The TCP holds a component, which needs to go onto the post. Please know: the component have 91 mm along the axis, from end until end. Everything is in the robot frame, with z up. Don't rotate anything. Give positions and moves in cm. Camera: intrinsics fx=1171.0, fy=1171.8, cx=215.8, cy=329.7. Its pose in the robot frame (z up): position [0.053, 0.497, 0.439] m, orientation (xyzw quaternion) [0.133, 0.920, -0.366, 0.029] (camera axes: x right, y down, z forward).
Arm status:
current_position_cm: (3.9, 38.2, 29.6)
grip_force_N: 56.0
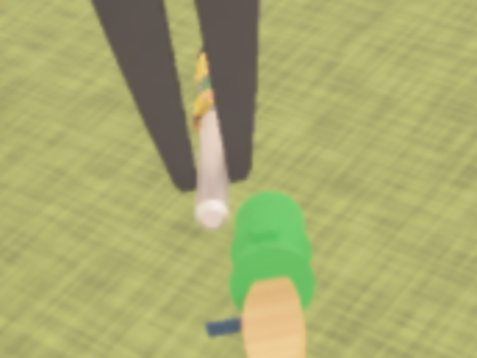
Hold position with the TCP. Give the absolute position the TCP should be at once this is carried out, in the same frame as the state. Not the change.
(3.9, 38.2, 29.6)
